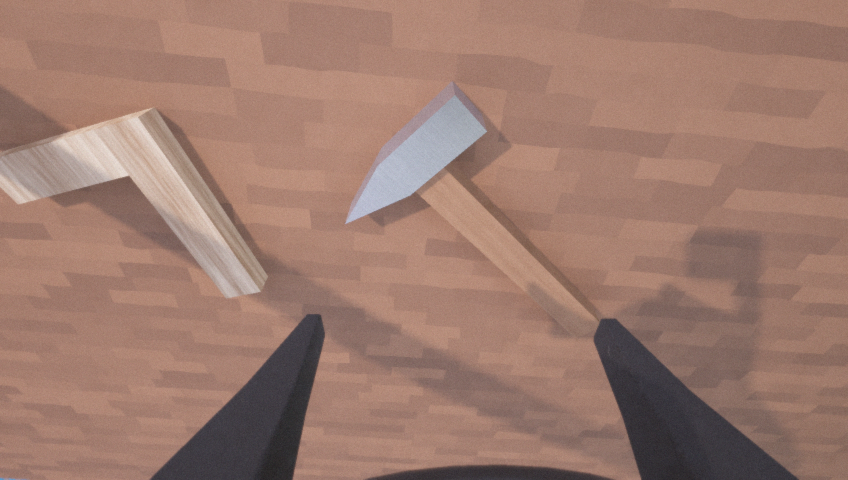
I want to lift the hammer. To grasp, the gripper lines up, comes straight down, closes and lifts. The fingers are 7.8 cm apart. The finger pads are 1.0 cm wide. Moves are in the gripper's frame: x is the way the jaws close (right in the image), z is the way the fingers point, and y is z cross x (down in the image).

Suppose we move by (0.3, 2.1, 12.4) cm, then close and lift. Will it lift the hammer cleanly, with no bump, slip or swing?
No

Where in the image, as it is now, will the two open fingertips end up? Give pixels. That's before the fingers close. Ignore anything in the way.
(380, 180) and (517, 181)

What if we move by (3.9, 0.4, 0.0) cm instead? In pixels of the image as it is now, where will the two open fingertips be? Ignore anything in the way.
(457, 335) and (726, 340)

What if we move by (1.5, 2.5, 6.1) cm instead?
(394, 257) and (569, 259)

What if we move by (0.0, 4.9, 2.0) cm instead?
(351, 368) and (546, 371)

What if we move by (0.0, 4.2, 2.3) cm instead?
(352, 350) and (549, 353)
